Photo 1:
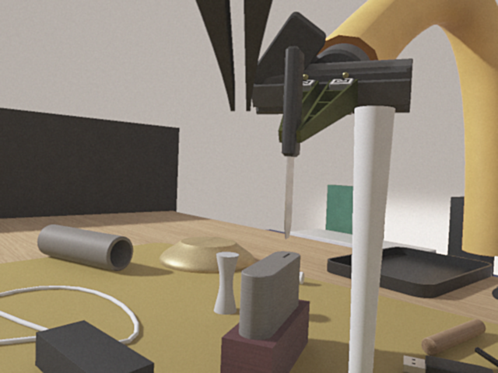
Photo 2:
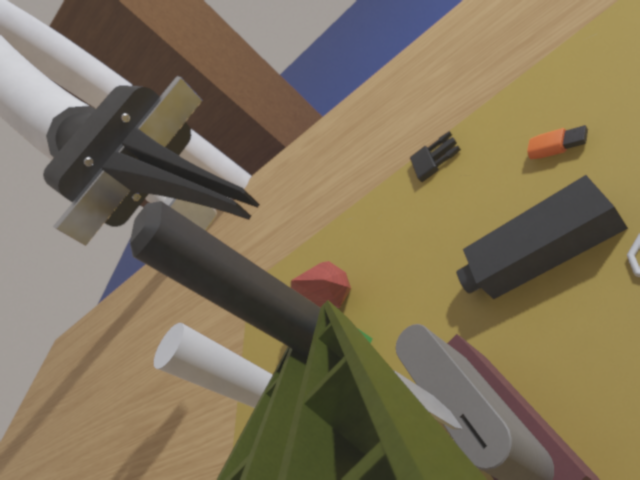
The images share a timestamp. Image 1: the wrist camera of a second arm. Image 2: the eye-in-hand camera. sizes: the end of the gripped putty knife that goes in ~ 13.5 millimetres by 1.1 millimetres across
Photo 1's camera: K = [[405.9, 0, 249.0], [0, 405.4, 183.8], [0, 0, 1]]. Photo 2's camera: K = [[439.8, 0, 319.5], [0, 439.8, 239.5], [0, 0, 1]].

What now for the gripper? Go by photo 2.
It's lined up and straight, so guide it straight in.
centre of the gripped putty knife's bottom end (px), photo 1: (287, 238)
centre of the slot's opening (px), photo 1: (286, 255)
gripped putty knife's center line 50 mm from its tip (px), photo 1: (290, 160)
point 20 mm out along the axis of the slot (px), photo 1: (287, 224)
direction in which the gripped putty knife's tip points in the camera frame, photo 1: [-0.04, 1.00, 0.04]
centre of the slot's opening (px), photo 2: (472, 430)
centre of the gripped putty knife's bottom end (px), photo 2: (455, 420)
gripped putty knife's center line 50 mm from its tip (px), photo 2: (360, 360)
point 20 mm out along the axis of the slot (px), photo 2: (441, 411)
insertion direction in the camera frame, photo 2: [0.69, 0.53, 0.49]
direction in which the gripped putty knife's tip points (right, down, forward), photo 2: [0.69, 0.54, 0.49]
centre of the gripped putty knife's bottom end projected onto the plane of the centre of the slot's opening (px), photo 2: (472, 430)
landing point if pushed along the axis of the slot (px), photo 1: (286, 255)
